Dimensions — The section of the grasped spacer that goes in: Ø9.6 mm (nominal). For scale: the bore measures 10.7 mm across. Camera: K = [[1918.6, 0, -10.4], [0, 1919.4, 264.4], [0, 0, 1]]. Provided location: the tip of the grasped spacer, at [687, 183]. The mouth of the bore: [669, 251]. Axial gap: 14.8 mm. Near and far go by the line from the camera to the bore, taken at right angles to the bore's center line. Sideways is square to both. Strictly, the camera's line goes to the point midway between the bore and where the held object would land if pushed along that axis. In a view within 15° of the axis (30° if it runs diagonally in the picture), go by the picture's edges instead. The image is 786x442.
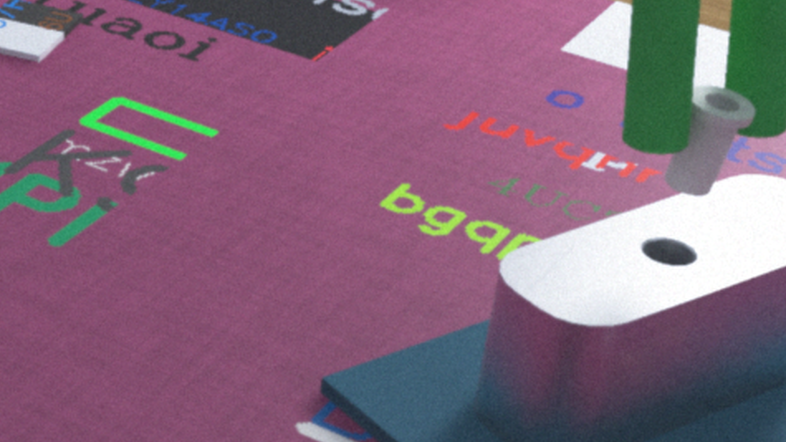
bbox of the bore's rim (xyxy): [642, 238, 695, 265]
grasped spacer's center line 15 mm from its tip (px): [714, 121]
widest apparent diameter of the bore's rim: 54 px
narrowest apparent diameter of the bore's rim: 26 px
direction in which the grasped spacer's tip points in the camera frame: [-0.14, 0.80, 0.58]
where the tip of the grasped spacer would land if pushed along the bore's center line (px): [672, 244]

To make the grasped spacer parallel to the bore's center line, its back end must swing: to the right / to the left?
left

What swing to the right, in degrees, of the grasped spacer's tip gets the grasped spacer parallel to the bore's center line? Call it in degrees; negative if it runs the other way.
8

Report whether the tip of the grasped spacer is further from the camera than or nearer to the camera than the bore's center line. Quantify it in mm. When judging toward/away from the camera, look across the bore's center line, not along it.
further, 3.0 mm
